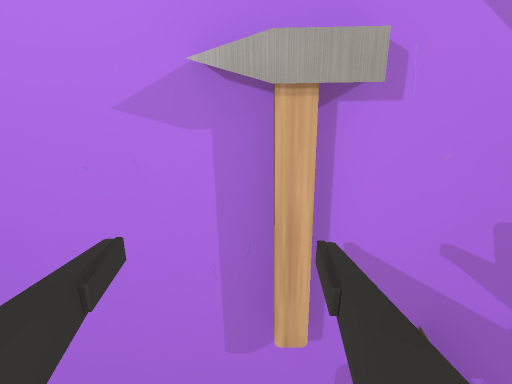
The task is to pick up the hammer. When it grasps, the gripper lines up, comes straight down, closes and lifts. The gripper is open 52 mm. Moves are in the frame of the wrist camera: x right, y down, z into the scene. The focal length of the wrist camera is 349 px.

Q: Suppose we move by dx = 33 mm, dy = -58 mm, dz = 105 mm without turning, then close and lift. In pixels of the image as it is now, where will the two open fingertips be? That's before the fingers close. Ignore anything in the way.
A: (250, 118) and (341, 119)

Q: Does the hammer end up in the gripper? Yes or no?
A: Yes

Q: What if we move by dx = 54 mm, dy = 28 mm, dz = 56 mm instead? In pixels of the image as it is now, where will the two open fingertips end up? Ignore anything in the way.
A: (298, 292) and (418, 294)

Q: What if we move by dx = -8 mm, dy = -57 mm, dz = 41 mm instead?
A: (144, 84) and (277, 86)
